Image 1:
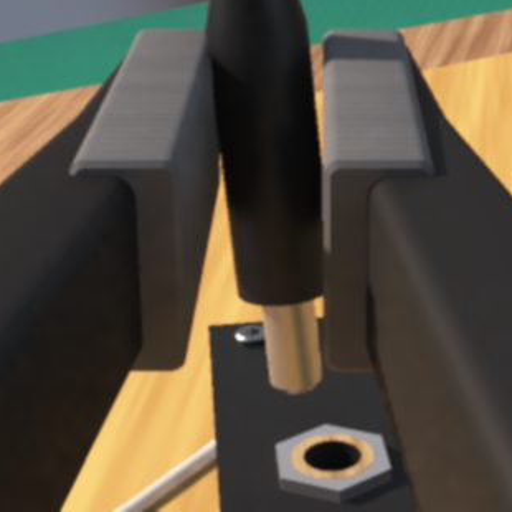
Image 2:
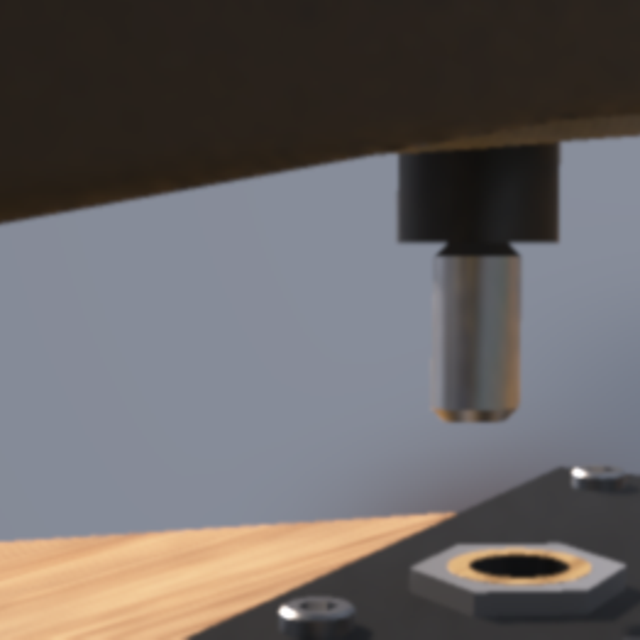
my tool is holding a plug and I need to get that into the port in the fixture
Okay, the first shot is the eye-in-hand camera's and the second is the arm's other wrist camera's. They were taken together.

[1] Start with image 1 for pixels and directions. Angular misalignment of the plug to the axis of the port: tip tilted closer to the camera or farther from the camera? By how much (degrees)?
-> Closer, 3 degrees
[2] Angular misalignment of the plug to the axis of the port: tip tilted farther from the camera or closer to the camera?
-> Closer
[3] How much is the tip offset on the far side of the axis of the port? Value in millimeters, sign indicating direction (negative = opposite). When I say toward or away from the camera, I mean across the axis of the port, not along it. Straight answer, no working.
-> -0.3
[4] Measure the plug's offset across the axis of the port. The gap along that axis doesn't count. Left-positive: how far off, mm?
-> 3.5 mm
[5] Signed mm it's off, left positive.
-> 3.5 mm
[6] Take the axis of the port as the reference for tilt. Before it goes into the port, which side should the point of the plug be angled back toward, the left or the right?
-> It should be angled back toward the left.
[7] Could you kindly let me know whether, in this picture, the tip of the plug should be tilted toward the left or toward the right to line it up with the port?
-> The tip should be tilted toward the left.
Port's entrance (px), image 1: (332, 456)
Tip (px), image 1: (297, 385)
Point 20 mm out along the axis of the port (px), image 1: (326, 284)
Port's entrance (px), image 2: (519, 566)
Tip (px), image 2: (475, 420)
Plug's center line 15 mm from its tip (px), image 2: (479, 179)
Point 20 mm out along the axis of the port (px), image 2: (535, 243)
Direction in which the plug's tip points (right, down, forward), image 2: [0.00, 1.00, -0.09]
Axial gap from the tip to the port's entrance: 8.7 mm
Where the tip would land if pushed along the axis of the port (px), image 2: (468, 560)
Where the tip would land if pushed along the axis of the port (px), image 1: (300, 459)
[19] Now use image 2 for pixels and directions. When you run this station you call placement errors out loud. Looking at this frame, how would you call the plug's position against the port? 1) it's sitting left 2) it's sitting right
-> 1
